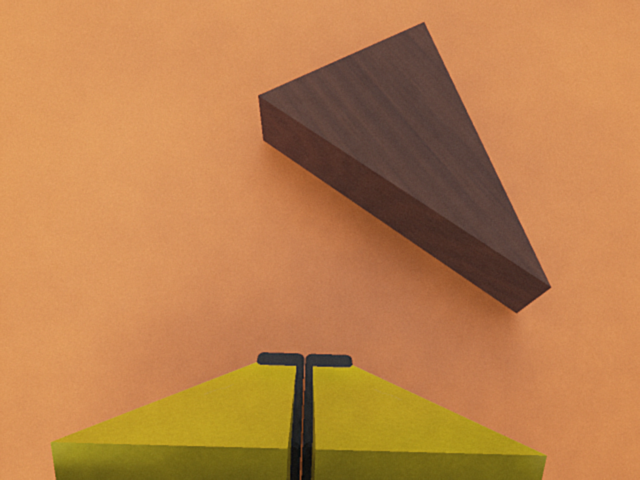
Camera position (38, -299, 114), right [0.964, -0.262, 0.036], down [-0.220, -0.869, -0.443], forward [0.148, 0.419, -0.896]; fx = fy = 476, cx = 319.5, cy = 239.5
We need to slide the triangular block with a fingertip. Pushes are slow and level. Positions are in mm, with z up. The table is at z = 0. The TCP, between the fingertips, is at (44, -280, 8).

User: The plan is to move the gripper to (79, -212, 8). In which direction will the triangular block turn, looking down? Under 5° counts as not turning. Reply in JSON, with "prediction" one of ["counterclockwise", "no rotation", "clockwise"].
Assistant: {"prediction": "clockwise"}

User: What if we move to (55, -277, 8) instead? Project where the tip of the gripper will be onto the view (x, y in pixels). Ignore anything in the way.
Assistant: (350, 343)
